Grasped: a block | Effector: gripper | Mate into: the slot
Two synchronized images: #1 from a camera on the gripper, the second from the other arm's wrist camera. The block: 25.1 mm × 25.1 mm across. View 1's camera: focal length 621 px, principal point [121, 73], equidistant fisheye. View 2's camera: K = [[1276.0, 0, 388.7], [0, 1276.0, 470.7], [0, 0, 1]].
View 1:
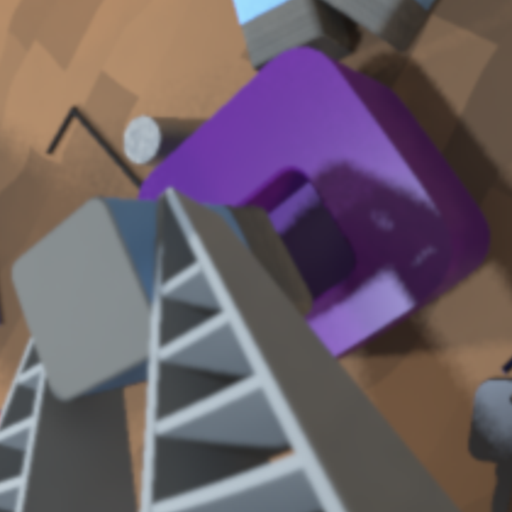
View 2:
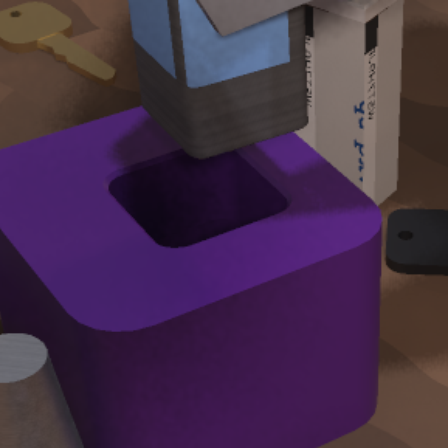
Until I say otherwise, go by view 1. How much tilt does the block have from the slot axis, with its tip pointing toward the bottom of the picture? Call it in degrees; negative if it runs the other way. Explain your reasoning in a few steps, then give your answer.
Tip at [243, 284]
30 mm back along its center line: [151, 296]
If it were straight, that would be at [148, 297]
The difference has a component of 1.4 px toward the top of the picture
At about 5.81 px/mm, that's 1.4 / 5.81 = 0.2 mm
Its back end leans asin(0.2 / 30) = 0° that way
=> 0
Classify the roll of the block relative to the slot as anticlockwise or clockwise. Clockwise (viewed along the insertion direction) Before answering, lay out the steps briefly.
Across its tip, its midline runs from [218, 234] to [268, 335]
Matched to the slot, that would run from [217, 235] to [270, 334]
So it's rolled about 2° clockwise
=> Clockwise
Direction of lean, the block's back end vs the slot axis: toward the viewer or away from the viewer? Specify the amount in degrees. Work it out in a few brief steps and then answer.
If it were straight, the block would be seen about 32° from end-on
It's seen about 31° from end-on
Its back end leans 32 - 31 = 1° toward the viewer, so its tip points away from the viewer
=> 1° toward
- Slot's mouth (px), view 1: [279, 248]
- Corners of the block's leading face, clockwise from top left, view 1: [179, 262], [260, 204], [316, 307], [224, 359]
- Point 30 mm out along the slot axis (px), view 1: [203, 255]
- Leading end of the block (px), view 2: [224, 115]
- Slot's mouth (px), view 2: [197, 190]
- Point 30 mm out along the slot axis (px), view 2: [183, 52]
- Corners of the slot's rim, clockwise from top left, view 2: [99, 178], [224, 137], [296, 203], [166, 250]
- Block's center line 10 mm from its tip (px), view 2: [220, 66]
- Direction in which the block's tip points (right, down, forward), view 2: [-0.01, 0.71, 0.71]
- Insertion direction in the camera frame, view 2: [-0.03, 0.69, 0.72]
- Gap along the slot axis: 16.8 mm
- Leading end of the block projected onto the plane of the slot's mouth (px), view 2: [230, 189]
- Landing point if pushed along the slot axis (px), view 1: [281, 277]
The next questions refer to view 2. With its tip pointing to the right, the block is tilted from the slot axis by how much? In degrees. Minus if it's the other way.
0
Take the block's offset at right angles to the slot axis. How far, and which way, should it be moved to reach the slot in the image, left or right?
6.6 mm left
